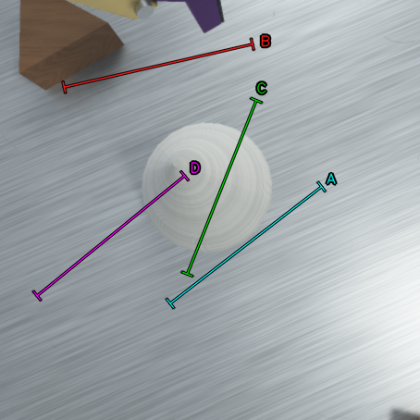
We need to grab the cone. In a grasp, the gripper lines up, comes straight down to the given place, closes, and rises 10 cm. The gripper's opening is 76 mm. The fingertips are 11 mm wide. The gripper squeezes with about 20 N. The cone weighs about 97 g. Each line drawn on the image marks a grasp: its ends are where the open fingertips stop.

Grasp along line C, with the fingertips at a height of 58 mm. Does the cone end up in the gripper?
No.
